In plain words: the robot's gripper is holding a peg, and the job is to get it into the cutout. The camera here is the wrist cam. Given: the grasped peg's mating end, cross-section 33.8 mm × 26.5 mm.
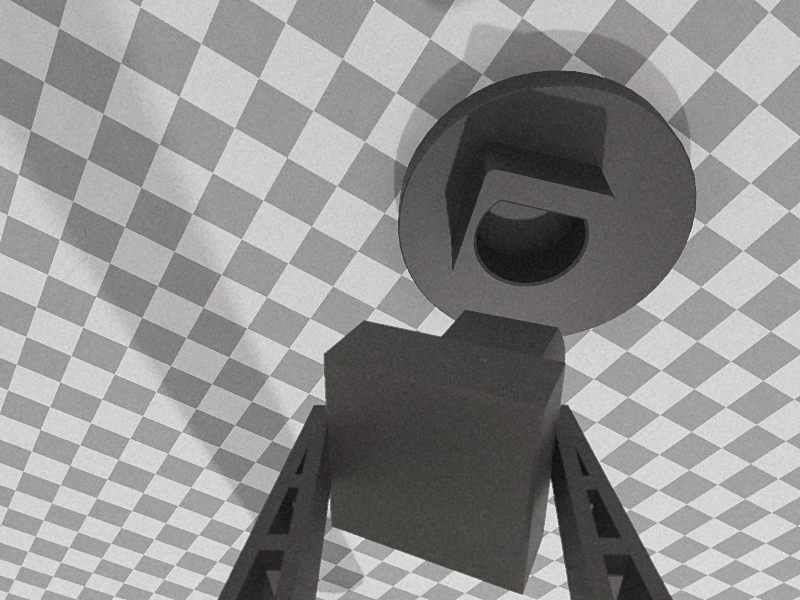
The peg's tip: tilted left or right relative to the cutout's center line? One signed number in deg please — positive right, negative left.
18
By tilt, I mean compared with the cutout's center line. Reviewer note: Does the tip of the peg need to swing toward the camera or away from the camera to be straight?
The tip needs to swing 19° toward the camera.
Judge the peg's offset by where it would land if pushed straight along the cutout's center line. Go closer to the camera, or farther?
Closer.
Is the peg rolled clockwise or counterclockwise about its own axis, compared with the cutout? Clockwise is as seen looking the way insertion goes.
counterclockwise
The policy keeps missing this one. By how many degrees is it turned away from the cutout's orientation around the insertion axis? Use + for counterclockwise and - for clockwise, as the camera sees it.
16°
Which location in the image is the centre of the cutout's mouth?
(530, 240)
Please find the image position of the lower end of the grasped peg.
(508, 346)
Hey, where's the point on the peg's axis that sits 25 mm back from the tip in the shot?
(482, 385)
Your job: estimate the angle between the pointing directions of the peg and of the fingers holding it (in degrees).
26
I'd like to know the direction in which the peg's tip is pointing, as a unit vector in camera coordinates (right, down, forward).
[0.43, -0.37, 0.83]
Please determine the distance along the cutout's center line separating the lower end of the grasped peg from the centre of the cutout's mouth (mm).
52.0
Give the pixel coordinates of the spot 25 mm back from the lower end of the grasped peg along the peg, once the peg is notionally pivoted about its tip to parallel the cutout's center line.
(517, 407)
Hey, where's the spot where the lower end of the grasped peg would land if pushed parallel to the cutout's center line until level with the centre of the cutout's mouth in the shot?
(495, 251)
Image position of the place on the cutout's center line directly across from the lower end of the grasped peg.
(552, 334)
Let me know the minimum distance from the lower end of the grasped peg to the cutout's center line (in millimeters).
13.1
